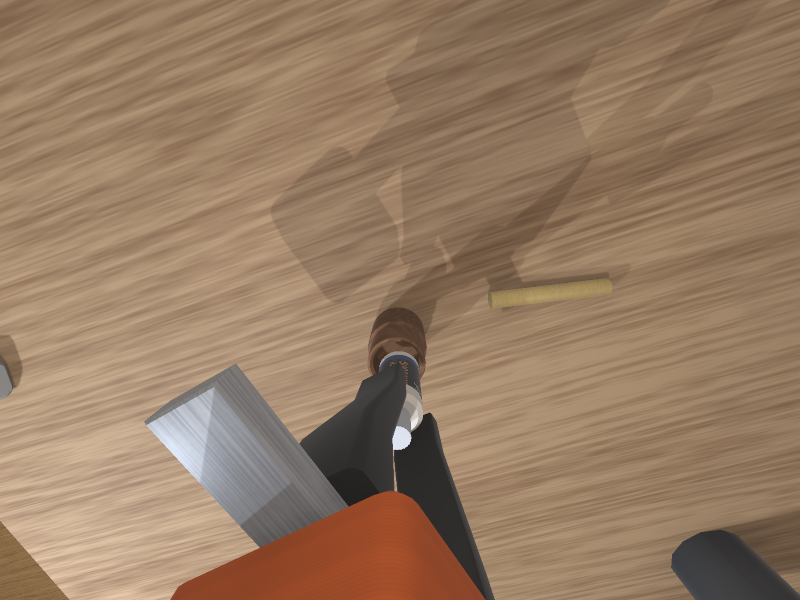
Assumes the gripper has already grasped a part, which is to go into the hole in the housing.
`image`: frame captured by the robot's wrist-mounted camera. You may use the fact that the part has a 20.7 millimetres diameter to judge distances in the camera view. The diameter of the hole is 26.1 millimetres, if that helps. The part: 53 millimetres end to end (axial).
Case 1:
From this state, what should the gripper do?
It's lined up and straight, so slide it straight in.

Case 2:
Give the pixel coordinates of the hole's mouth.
(396, 364)

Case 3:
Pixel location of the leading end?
(399, 367)

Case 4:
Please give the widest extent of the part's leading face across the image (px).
31

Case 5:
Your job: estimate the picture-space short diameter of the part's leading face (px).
28

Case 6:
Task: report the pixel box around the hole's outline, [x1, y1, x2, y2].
[372, 342, 420, 385]

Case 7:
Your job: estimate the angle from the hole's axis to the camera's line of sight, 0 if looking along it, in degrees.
28

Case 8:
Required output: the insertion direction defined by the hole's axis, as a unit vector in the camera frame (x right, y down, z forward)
[0.01, -0.27, 0.96]

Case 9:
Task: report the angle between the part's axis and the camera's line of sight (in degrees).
28

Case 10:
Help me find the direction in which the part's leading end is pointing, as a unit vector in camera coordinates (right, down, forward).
[0.01, -0.27, 0.96]

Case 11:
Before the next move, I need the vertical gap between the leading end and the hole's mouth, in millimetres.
5

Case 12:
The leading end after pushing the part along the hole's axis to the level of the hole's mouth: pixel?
(399, 363)
